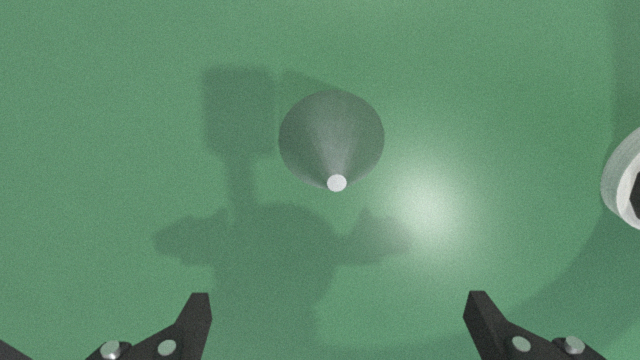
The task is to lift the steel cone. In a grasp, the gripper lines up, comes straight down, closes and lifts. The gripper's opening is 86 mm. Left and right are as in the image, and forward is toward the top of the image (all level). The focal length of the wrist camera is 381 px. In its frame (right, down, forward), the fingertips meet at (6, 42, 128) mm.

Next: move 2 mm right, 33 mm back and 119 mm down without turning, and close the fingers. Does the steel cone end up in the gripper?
No

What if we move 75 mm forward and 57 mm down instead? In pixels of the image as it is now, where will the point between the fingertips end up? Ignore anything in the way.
(333, 44)

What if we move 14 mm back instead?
(338, 333)

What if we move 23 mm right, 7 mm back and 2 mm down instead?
(403, 314)
